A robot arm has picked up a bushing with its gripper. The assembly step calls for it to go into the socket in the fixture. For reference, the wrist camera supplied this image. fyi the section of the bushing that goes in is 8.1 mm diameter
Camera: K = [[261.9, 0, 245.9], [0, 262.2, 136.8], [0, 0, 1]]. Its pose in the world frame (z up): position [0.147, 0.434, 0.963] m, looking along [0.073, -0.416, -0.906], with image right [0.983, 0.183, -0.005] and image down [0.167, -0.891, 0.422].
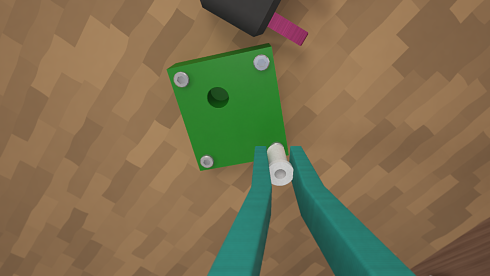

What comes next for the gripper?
Shift the bushing 26.8 mm left and 22.1 mm to the near side. Then push it straight in.

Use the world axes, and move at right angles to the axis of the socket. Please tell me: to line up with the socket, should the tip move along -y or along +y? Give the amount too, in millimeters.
+y, 17.0 mm

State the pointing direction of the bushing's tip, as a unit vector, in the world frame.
[0.00, 0.00, -1.00]

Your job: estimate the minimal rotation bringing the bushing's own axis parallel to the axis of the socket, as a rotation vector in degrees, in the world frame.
[0, 0, 0]

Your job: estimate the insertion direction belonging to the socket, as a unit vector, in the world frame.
[0.00, 0.00, -1.00]

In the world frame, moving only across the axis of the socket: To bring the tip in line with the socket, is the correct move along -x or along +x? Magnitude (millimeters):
-x, 30.2 mm

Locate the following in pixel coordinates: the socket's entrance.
(218, 98)

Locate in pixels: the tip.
(275, 152)

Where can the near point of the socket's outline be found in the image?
(217, 87)

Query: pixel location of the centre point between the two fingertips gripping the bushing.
(277, 159)

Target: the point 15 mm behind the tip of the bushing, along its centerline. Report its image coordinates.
(279, 170)

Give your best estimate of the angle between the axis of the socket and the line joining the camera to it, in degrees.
17.7°

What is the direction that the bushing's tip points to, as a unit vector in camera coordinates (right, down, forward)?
[0.00, -0.42, 0.91]

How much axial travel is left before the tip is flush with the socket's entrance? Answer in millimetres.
11.2 mm

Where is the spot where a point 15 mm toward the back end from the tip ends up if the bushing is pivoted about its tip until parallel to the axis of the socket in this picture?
(279, 170)
